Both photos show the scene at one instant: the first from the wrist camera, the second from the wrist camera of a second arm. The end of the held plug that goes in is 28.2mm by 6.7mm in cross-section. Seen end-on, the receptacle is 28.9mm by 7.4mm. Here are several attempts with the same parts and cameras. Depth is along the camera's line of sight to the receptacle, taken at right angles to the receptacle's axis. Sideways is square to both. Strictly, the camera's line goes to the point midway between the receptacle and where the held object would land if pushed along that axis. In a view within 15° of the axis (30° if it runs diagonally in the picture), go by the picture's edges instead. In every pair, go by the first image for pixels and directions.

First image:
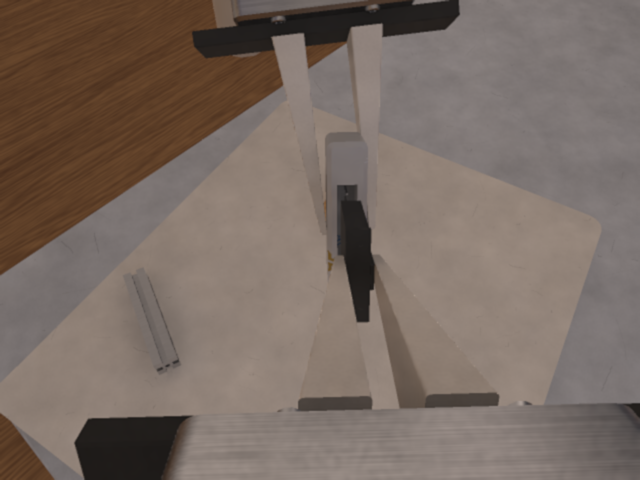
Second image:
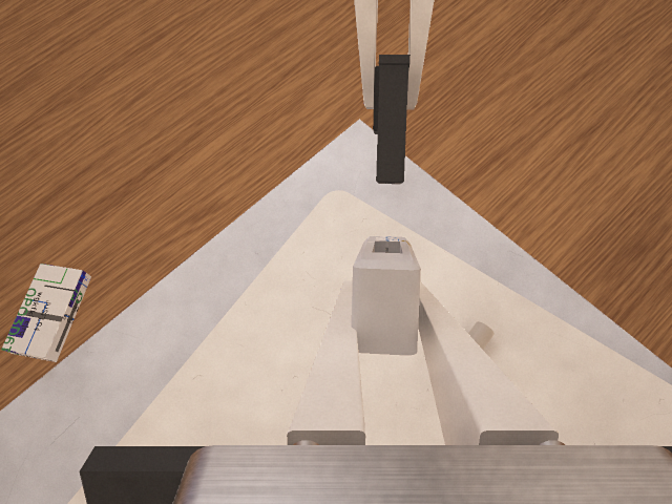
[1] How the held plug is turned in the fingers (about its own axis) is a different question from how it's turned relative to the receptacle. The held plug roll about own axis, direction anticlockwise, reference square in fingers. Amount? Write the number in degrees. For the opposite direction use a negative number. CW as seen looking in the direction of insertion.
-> 0
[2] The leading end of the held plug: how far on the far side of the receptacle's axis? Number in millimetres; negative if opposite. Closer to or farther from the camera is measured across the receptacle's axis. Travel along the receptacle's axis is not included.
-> 0.0
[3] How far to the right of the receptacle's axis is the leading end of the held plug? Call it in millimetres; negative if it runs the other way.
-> 0.0
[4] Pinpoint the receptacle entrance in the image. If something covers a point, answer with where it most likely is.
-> (347, 222)
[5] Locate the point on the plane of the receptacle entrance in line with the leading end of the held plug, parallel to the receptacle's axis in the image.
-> (347, 222)

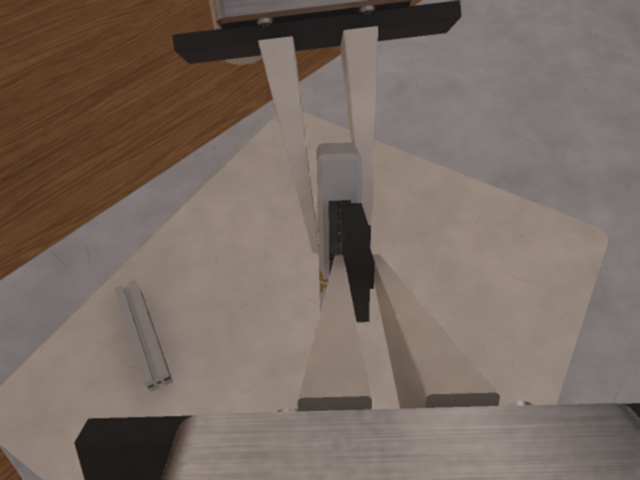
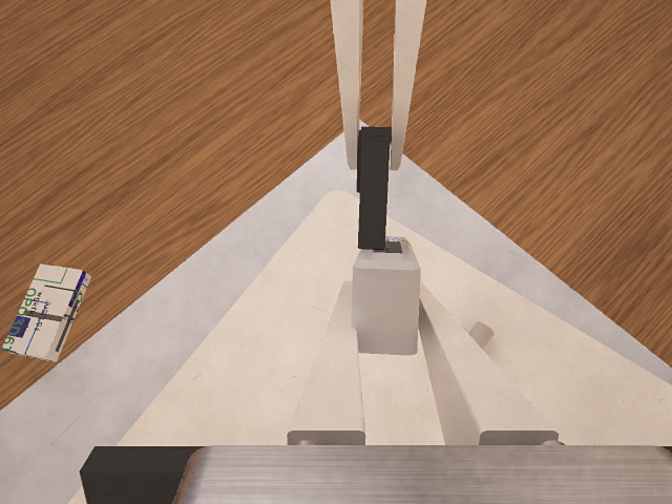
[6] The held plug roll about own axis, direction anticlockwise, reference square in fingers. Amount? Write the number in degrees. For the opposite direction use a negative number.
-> 0
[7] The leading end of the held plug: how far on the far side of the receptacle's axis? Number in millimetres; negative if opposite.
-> 1.0
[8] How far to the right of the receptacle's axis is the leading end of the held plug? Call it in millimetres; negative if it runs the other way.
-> 3.9
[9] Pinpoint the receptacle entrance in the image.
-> (339, 240)
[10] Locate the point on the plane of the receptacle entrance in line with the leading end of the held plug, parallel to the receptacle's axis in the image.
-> (351, 241)

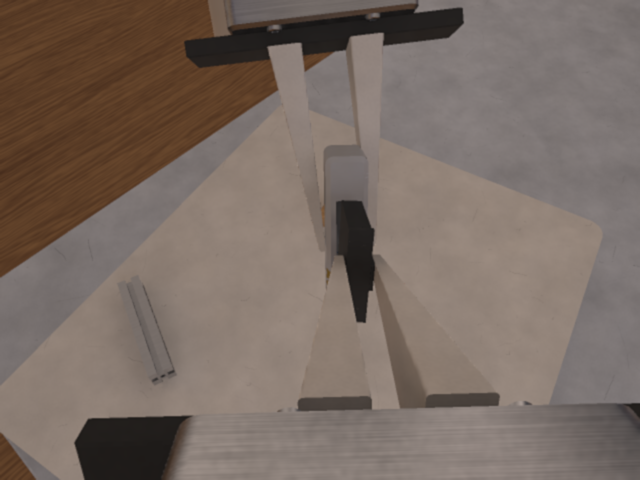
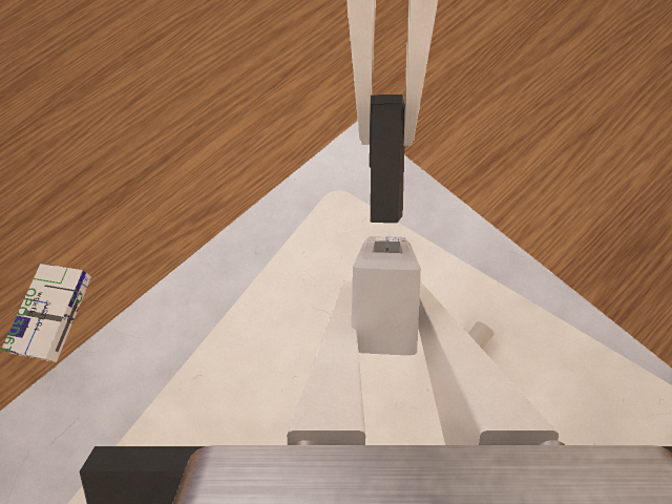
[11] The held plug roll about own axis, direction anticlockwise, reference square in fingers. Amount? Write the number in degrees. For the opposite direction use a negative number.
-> -4
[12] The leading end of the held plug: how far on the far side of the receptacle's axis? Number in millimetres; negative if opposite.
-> -3.0
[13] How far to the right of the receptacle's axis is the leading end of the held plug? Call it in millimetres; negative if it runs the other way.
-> 0.7
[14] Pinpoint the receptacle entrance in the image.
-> (346, 239)
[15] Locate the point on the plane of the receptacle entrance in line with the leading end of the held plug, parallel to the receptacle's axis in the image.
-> (347, 231)

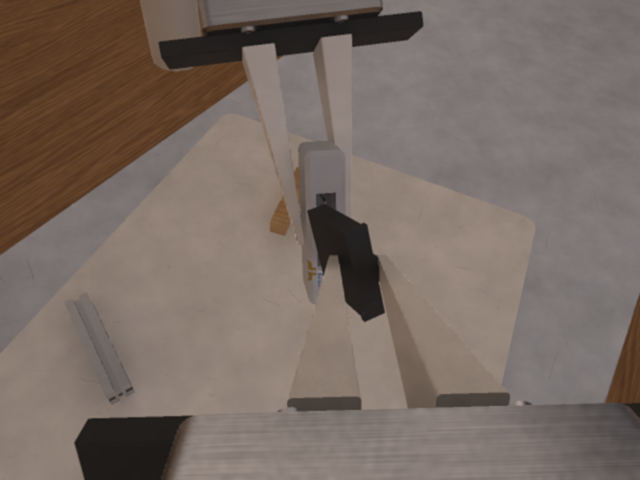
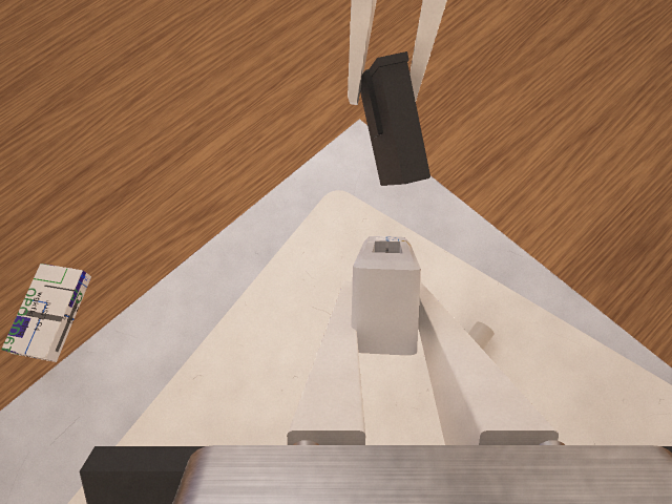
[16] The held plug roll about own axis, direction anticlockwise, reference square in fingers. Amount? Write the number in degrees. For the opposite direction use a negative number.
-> 13
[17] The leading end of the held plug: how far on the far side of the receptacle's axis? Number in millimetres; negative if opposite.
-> -2.5
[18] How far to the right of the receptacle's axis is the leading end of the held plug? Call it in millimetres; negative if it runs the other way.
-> -2.8
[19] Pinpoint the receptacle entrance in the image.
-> (326, 230)
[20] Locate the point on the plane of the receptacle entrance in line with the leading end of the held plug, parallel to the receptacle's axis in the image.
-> (317, 228)
